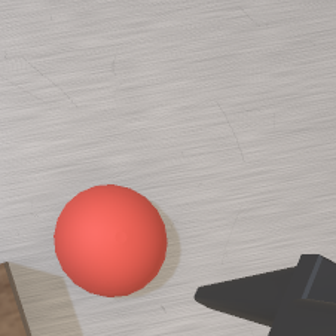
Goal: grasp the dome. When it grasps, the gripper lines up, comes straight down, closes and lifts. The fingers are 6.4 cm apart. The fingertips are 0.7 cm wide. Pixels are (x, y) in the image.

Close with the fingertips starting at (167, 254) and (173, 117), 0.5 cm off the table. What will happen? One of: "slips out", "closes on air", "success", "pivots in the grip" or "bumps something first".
bumps something first
